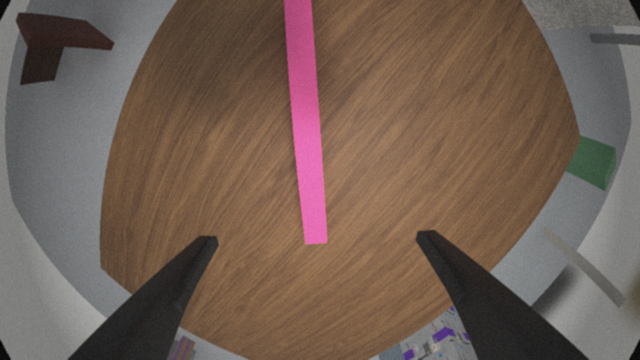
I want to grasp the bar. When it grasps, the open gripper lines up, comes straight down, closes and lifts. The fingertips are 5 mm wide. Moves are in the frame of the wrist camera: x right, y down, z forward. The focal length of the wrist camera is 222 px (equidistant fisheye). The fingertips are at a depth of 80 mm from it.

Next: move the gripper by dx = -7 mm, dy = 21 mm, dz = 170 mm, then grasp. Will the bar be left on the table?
No.

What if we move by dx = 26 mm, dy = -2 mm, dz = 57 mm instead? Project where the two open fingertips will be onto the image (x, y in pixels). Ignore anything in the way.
[297, 214] and [416, 209]

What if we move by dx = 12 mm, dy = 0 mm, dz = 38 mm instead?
[268, 223] and [407, 218]

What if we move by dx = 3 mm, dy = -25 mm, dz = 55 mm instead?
[260, 178] and [385, 175]

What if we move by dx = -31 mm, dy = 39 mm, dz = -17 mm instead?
[155, 325] and [339, 348]

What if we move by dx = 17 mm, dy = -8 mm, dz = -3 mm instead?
[256, 224] and [455, 215]

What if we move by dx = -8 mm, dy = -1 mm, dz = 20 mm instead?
[220, 227] and [382, 224]

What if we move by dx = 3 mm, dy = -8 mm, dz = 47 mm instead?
[257, 206] and [388, 202]

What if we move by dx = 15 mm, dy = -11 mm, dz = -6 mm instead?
[248, 215] and [457, 207]
